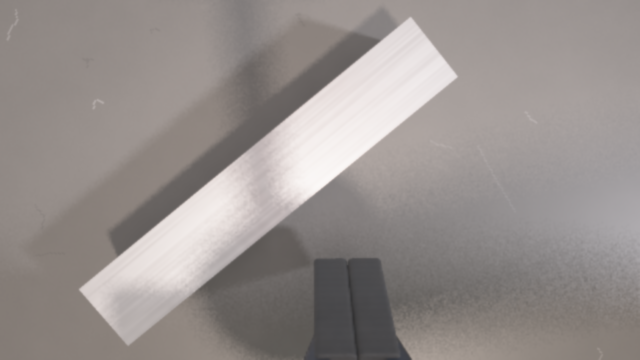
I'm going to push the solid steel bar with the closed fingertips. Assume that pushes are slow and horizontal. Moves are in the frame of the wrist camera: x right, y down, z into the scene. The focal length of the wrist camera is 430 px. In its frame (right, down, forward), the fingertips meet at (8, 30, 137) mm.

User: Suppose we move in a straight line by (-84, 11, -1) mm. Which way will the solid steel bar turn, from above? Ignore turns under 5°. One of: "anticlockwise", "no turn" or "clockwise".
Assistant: clockwise

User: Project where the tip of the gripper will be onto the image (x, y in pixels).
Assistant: (81, 311)

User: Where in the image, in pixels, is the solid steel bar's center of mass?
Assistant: (272, 180)
